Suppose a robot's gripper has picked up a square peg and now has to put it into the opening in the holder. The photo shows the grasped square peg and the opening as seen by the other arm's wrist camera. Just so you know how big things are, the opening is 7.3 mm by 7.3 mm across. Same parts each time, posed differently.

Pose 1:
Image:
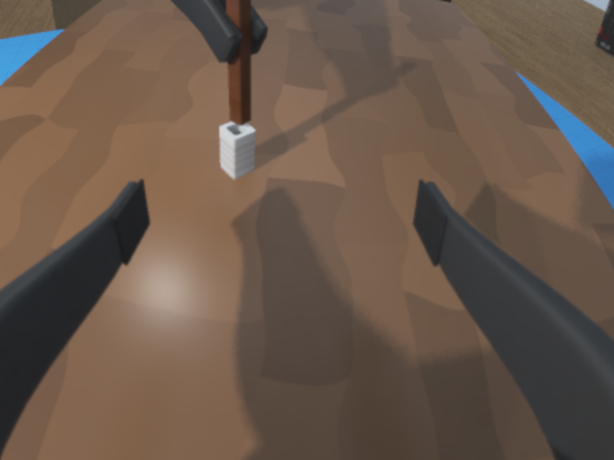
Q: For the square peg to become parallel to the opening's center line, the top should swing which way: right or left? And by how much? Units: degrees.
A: 2.0° right
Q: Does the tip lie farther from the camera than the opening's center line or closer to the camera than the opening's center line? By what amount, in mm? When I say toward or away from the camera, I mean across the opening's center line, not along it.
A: 3.0 mm farther
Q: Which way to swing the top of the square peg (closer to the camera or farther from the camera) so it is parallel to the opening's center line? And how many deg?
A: 0.9° closer
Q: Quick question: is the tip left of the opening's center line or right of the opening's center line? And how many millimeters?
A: 1.3 mm right
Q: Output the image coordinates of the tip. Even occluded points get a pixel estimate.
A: [240, 120]
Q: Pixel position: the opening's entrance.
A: [237, 128]
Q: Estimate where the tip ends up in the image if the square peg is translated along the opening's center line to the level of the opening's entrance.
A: [240, 124]

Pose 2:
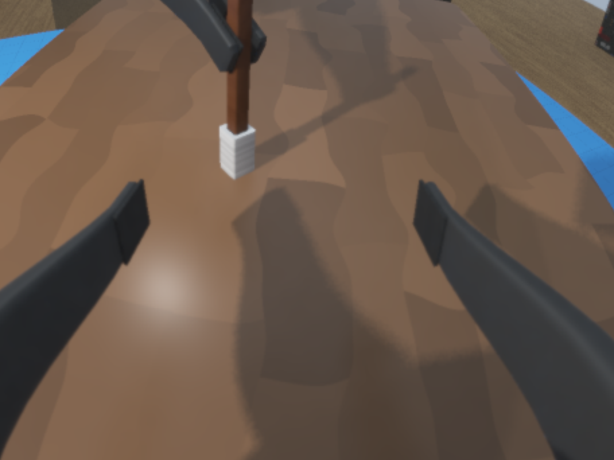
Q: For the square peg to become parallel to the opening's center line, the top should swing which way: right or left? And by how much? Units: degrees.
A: 0.0°
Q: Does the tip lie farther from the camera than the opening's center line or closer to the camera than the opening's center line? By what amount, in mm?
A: 0.0 mm
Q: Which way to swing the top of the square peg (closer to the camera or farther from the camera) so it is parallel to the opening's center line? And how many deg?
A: 0.0°
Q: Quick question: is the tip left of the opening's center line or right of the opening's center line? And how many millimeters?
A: 0.0 mm
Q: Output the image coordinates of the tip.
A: [237, 128]
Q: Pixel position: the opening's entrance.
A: [237, 128]
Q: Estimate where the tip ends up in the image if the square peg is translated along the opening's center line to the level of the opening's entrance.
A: [237, 128]

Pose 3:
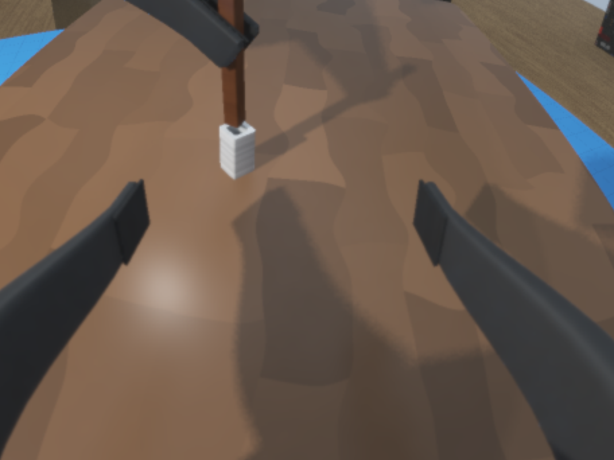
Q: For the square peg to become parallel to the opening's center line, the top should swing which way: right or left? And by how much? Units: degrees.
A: 2.4° right
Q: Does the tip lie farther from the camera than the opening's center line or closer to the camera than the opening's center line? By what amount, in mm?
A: 1.3 mm farther
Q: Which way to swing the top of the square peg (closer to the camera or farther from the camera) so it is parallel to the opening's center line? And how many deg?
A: 1.7° farther
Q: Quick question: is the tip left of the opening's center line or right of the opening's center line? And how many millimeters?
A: 1.0 mm left
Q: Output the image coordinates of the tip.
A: [235, 121]
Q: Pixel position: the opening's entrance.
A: [237, 128]
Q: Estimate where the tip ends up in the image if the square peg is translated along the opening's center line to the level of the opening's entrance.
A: [235, 126]

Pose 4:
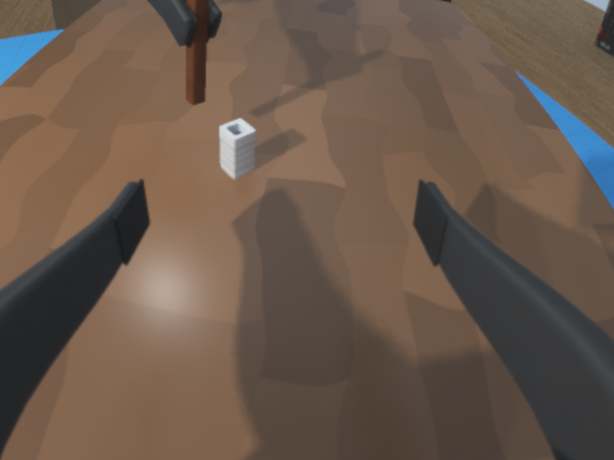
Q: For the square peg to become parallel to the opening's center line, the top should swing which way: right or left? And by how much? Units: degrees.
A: 2.6° left
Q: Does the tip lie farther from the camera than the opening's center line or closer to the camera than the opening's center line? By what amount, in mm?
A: 19.4 mm farther
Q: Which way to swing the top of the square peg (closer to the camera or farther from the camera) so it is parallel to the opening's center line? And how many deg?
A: 0.3° closer
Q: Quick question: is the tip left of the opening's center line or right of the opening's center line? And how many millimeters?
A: 18.3 mm left
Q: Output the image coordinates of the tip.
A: [195, 100]
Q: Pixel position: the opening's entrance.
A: [237, 128]
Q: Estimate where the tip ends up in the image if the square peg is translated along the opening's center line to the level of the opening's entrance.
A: [195, 105]

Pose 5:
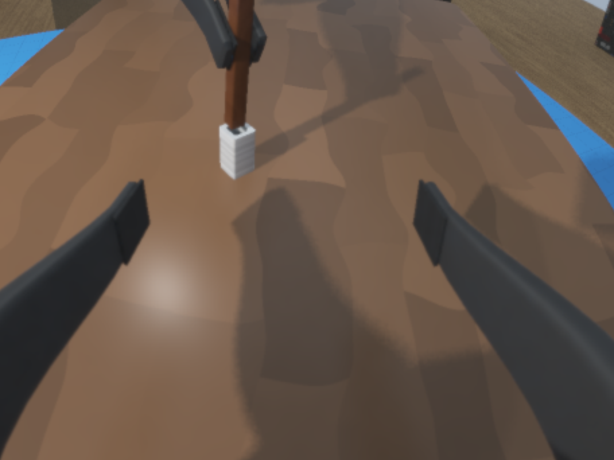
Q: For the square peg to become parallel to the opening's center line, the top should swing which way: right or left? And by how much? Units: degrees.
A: 1.8° left
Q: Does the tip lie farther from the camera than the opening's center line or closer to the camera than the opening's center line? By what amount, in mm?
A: 0.5 mm farther
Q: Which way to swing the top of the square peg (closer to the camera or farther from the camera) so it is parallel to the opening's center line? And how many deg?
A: 3.7° farther
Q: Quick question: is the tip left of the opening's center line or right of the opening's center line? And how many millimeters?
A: 1.2 mm left
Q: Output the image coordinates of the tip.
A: [234, 123]
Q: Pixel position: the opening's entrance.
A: [237, 128]
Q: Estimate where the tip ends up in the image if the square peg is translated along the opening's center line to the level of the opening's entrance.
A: [234, 127]

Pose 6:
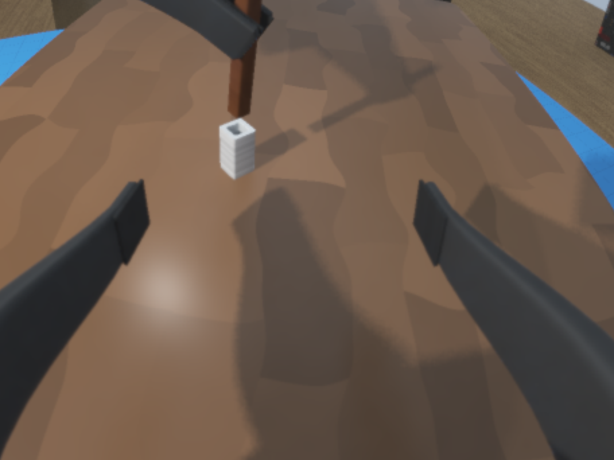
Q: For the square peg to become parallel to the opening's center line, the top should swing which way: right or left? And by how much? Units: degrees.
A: 2.9° left
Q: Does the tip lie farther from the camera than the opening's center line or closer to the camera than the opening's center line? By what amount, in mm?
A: 2.2 mm closer
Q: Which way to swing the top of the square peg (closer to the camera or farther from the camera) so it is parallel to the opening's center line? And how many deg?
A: 4.2° farther
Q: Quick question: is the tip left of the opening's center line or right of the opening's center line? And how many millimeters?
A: 0.5 mm right
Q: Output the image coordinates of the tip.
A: [238, 112]
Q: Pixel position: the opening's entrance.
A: [237, 128]
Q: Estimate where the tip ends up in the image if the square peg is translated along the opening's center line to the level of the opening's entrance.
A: [238, 131]

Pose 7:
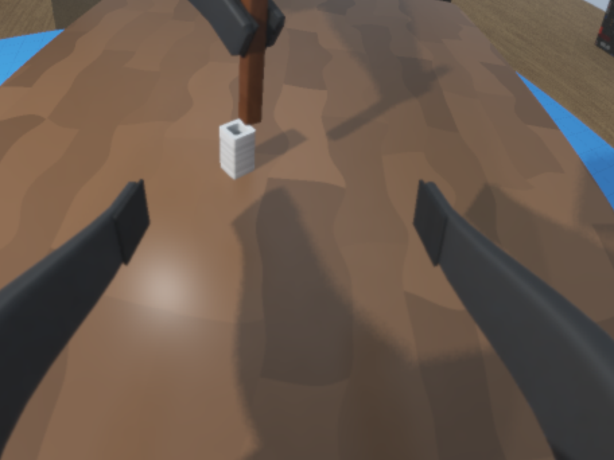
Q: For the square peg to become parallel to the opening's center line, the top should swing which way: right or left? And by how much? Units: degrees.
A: 0.1° right
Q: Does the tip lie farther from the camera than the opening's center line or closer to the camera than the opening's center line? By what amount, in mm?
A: 11.9 mm closer
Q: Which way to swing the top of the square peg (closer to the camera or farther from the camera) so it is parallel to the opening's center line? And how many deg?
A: 0.3° closer
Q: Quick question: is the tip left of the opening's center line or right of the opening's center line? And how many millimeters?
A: 5.0 mm right
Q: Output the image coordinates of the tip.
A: [249, 119]
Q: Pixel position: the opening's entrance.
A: [237, 128]
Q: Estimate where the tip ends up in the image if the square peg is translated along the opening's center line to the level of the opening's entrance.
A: [249, 146]

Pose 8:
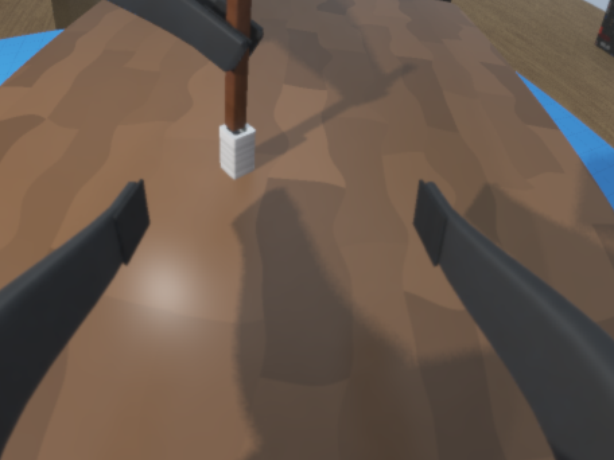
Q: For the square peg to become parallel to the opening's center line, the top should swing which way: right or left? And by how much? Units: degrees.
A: 0.7° left
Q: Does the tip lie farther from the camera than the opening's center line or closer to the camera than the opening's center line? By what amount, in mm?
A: 1.3 mm farther
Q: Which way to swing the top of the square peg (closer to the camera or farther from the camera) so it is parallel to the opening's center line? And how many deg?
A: 1.7° closer
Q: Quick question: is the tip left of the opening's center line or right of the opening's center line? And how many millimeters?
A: 0.9 mm left
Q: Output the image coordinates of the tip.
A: [235, 125]
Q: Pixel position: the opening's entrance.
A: [237, 128]
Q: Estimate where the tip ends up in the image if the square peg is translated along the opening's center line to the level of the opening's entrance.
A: [235, 126]
